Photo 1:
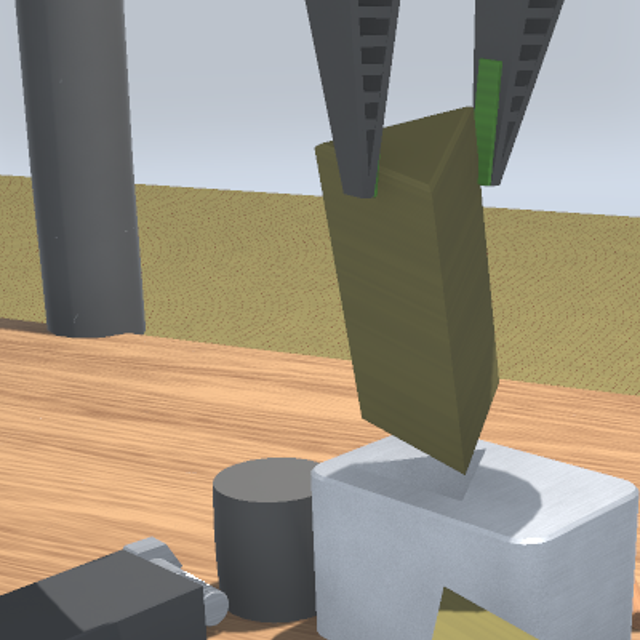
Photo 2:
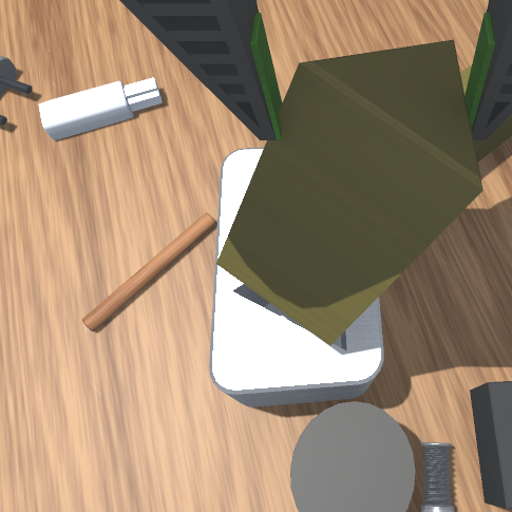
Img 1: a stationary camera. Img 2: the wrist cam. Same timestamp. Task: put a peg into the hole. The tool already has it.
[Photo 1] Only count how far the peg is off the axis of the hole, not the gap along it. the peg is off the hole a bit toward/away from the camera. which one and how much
away, 2.8 mm

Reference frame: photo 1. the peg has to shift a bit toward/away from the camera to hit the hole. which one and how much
toward, 2.8 mm

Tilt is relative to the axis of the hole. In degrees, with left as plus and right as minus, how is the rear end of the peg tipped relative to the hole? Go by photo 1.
+6°

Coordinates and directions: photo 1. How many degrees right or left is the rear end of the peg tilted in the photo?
6° left.

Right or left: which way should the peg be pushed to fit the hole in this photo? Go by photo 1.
It should be pushed to the left.

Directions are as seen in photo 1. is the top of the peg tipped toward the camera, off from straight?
yes

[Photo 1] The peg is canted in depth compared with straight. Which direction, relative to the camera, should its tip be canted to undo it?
Toward the camera

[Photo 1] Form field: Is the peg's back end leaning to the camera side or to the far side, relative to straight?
The back end leans 19° to the camera side.

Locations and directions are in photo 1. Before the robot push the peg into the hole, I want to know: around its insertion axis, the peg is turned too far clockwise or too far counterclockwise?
Too far clockwise

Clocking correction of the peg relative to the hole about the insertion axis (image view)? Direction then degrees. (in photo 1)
CCW 5 deg
